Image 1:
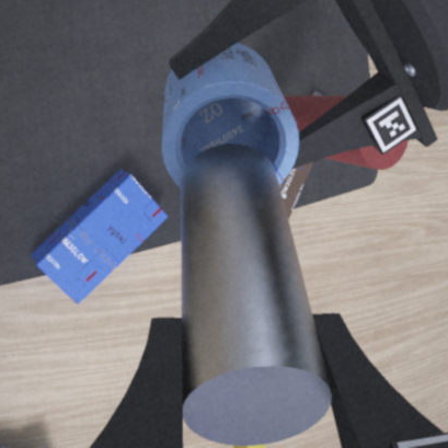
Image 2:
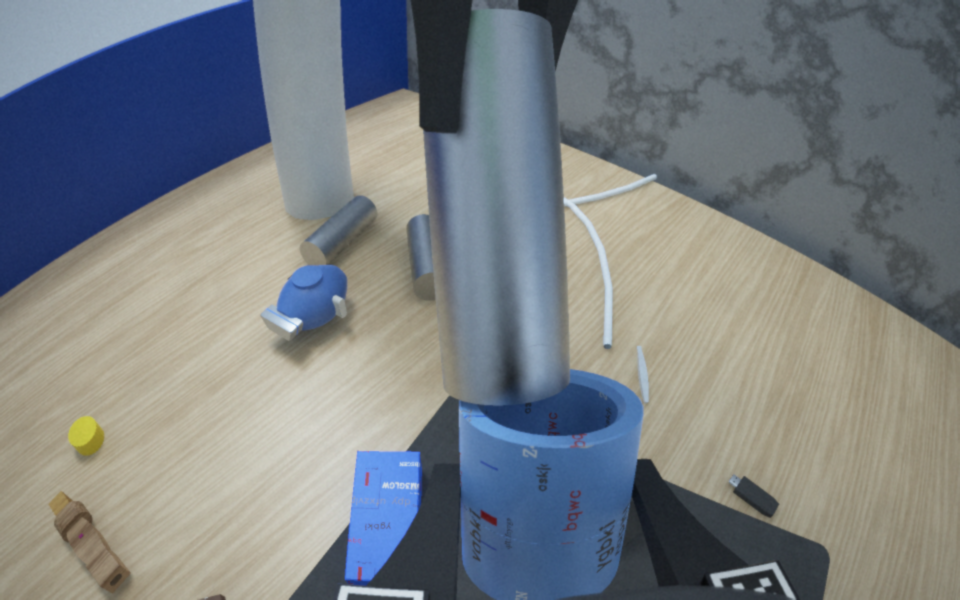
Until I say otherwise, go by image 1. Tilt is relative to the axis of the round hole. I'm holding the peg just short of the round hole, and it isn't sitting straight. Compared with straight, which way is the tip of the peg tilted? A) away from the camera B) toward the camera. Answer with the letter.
B
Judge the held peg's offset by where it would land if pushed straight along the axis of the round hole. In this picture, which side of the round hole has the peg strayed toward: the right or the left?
It has strayed toward the left.
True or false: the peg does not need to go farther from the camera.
True
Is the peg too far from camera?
Yes
